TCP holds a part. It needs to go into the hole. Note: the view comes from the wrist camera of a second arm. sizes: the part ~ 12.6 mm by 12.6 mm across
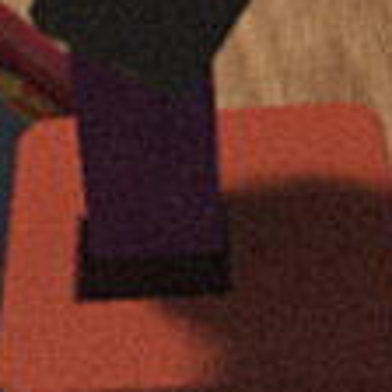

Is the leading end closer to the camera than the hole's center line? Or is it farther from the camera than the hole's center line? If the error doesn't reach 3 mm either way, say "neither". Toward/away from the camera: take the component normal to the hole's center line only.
Farther
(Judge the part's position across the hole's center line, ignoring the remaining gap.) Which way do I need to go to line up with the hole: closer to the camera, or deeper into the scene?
Closer to the camera.
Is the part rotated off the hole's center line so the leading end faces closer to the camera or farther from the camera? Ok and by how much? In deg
0°
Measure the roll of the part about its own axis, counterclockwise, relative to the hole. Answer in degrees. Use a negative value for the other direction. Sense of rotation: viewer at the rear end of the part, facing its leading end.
-1
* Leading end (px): (158,223)
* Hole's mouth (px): (152,252)
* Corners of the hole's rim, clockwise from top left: (80,215), (222,206), (229,291), (76,300)
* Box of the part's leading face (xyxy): [99, 189, 215, 258]
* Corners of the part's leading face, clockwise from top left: (103,195), (213,189), (215,253), (99,258)
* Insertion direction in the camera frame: [0.06, 0.79, 0.61]
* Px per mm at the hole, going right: 10.5
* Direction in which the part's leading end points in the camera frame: [0.06, 0.79, 0.61]
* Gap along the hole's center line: 0.1 mm
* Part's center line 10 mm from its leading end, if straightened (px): (151,135)
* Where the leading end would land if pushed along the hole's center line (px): (158,224)
